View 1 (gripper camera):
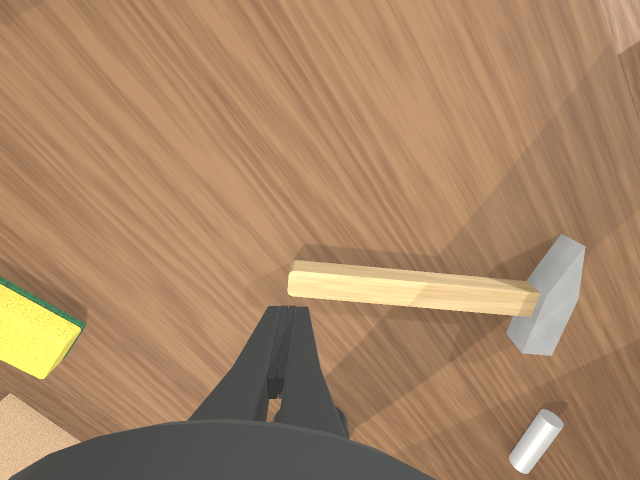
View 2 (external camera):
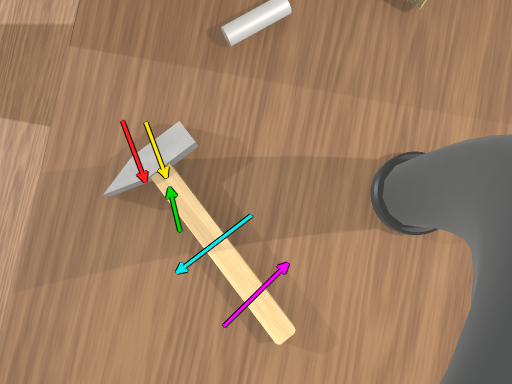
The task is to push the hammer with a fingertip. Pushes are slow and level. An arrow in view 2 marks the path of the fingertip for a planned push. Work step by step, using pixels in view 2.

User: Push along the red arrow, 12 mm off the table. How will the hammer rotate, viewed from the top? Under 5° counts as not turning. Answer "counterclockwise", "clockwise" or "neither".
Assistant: Center of mass: (164, 169)
Path: (122, 121) to (145, 180)
Looking along the push, its line passes 24 mm right of the center of mass.
Pushing on the right turns it counterclockwise.
Answer: counterclockwise
